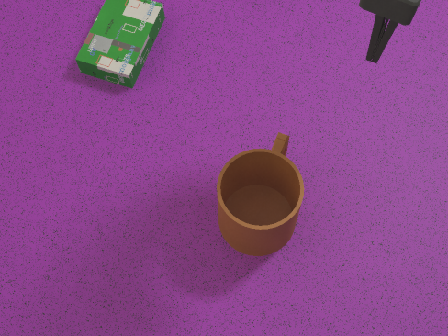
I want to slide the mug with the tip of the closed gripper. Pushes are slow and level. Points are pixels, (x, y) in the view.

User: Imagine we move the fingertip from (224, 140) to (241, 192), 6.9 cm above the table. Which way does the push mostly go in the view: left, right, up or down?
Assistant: down

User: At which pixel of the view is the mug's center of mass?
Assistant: (260, 201)

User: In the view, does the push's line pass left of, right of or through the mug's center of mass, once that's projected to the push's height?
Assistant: Left of it

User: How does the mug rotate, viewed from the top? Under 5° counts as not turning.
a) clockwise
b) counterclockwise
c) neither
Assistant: b
